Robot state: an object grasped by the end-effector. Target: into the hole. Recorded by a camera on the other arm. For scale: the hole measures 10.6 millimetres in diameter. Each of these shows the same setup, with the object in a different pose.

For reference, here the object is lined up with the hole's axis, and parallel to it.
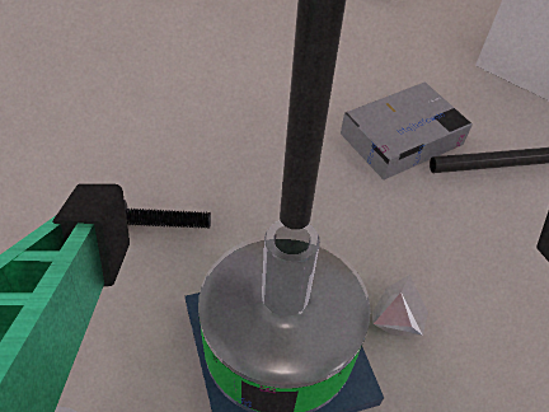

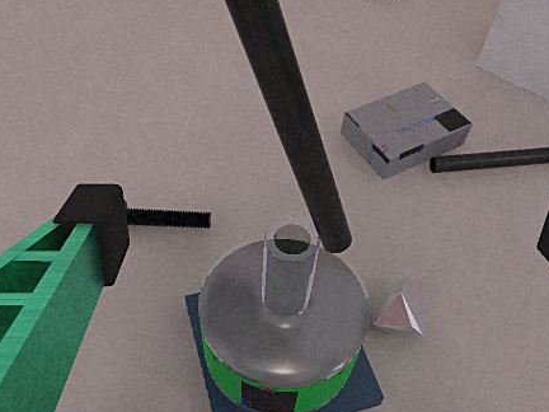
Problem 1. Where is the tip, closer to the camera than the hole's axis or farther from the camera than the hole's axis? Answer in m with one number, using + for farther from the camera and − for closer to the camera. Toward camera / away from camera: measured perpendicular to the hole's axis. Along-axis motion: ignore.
-0.0009

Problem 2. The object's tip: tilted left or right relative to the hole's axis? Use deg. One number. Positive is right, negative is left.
19

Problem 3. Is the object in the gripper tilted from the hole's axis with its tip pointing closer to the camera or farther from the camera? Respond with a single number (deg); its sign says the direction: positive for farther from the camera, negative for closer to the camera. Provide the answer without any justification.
5
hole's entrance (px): (292, 239)
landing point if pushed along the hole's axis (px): (334, 249)

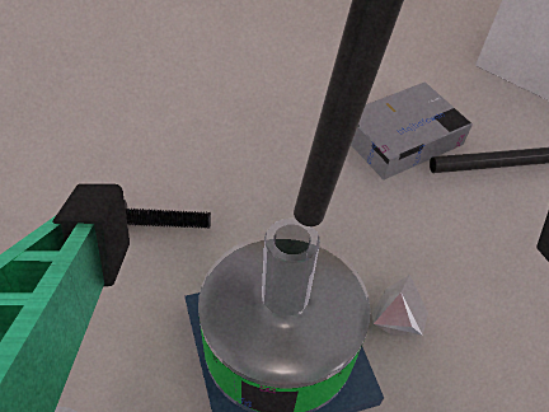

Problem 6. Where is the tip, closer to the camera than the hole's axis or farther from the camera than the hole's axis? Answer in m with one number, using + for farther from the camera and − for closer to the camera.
0.0013

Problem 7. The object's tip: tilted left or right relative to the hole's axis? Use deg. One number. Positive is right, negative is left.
-5

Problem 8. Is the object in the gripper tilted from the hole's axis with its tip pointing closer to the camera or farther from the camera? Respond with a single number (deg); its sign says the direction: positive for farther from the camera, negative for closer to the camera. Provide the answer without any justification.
3
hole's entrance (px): (292, 239)
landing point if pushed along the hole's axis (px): (305, 237)
